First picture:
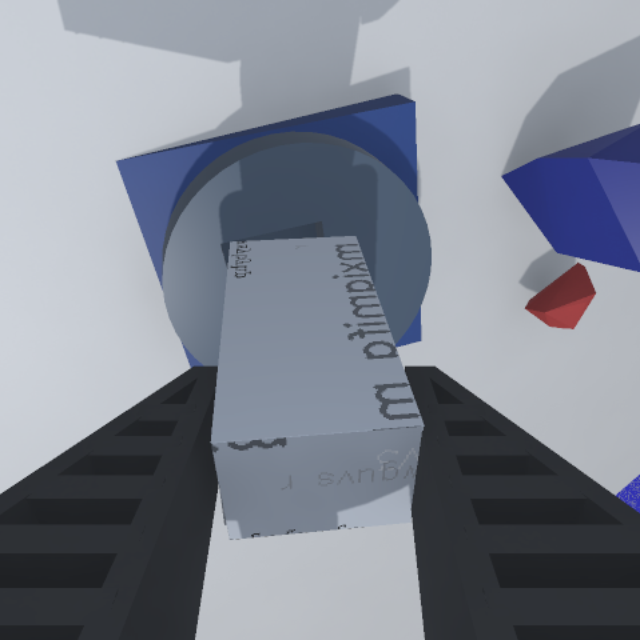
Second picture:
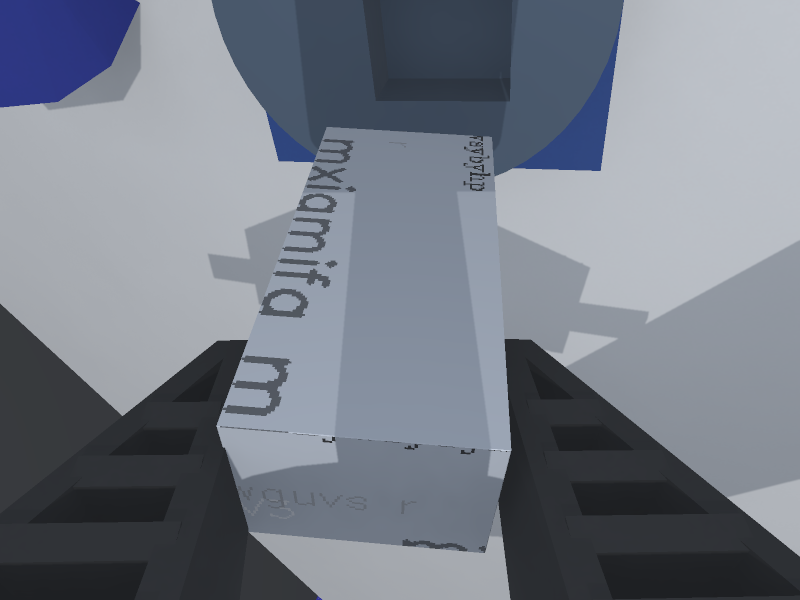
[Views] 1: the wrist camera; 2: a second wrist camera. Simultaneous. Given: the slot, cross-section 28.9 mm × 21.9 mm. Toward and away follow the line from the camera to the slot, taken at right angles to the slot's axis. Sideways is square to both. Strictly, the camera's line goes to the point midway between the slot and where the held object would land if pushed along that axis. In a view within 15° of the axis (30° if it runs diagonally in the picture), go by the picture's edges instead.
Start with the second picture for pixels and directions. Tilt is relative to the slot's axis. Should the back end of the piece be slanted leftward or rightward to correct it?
It should be slanted leftward.

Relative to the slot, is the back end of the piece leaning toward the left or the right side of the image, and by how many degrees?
Toward the right side, 7 degrees

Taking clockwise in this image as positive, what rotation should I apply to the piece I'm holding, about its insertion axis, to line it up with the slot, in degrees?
-7°

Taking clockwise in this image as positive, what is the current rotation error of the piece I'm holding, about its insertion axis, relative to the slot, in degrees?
+7°

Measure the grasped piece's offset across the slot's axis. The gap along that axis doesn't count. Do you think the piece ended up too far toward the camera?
No

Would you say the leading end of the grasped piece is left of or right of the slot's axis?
Right

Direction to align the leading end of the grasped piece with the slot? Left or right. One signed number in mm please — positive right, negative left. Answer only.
-5.0

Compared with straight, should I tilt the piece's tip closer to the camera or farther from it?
Closer to the camera.

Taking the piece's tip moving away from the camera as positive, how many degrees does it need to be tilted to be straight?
-4°

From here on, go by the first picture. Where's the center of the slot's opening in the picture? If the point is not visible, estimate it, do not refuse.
(278, 267)

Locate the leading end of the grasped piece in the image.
(295, 280)

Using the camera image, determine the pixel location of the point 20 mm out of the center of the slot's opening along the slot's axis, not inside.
(292, 300)

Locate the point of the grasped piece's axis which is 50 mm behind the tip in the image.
(314, 434)

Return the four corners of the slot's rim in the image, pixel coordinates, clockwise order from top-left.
(220, 243), (321, 221), (331, 288), (238, 311)

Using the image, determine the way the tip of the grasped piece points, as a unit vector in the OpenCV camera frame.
[-0.11, -0.59, 0.80]

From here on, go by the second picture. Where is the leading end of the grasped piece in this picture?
(407, 184)

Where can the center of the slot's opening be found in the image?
(438, 48)

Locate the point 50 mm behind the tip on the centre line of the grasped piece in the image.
(375, 414)

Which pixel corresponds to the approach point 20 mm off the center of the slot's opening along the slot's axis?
(417, 91)

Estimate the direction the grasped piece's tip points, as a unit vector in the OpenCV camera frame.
[0.08, -0.67, 0.74]

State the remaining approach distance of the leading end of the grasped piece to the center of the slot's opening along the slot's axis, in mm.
31.9 mm

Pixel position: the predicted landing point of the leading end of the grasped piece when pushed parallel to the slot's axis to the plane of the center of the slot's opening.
(439, 105)

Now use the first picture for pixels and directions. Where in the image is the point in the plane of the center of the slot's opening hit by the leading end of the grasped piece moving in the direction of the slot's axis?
(272, 228)

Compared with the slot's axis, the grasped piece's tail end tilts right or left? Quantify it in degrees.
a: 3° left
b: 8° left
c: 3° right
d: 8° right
b

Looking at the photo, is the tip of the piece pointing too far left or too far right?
It's pointing too far right.
